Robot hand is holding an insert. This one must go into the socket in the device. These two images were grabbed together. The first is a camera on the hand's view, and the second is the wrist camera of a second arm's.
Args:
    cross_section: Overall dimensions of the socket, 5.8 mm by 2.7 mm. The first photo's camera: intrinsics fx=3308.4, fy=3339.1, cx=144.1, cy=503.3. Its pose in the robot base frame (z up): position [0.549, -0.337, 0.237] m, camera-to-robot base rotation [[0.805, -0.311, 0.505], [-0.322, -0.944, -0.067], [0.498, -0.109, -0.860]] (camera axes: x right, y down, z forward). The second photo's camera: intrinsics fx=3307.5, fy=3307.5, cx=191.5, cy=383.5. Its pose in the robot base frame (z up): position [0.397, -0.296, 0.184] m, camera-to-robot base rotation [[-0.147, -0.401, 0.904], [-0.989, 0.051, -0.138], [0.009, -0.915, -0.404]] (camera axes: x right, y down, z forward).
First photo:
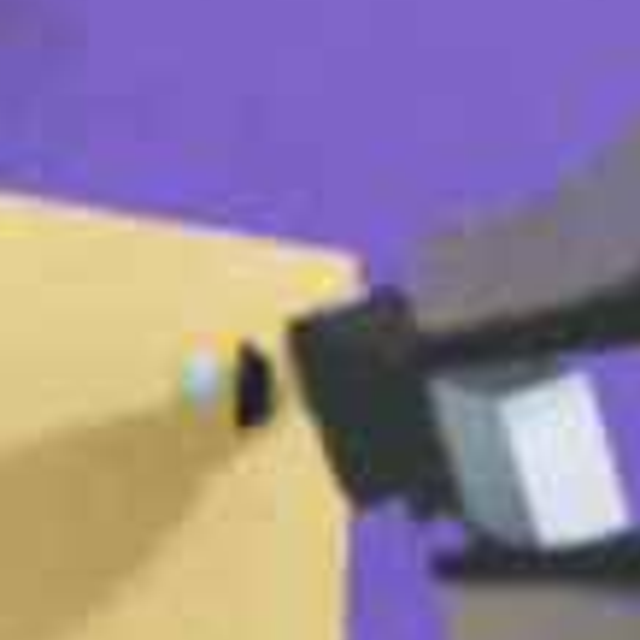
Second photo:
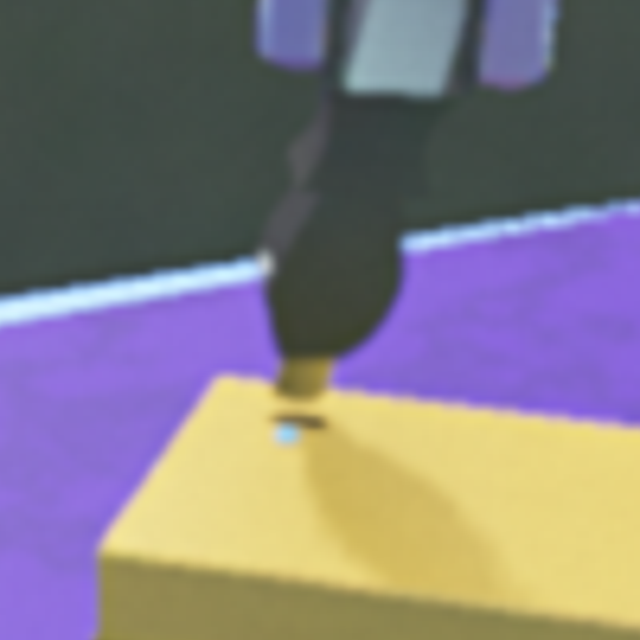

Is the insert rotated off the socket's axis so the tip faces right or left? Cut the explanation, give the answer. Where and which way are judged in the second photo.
left
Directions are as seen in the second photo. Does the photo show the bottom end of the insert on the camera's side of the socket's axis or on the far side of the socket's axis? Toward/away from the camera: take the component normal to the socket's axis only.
far side
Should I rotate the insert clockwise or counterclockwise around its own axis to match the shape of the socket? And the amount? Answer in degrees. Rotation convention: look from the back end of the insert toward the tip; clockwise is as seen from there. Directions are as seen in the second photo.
26° clockwise
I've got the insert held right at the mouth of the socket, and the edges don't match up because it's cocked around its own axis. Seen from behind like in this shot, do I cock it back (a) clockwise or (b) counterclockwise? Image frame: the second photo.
a
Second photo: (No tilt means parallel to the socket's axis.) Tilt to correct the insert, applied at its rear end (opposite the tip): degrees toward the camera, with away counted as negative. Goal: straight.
-19°
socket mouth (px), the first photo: (254,387)
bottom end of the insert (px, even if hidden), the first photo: (301,371)
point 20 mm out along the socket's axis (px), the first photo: (437,338)
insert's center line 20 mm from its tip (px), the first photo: (393,403)
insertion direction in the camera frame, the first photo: [-0.50, 0.11, 0.86]
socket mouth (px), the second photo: (299,420)
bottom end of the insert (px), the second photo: (294,395)
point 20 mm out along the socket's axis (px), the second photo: (304,210)
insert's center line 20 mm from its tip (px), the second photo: (342,230)
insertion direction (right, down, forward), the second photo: [-0.01, 0.91, 0.40]
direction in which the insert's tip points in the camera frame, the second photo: [-0.19, 0.71, 0.68]
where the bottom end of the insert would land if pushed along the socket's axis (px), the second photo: (293,406)
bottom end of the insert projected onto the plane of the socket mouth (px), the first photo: (293,373)
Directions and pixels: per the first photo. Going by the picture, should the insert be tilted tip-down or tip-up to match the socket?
tip-down
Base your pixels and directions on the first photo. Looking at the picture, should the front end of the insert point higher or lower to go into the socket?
lower
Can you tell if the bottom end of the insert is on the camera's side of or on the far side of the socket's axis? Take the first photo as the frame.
far side
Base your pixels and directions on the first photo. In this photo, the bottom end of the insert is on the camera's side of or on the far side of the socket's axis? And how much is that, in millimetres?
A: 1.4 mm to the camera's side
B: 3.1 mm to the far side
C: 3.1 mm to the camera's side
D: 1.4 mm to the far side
B
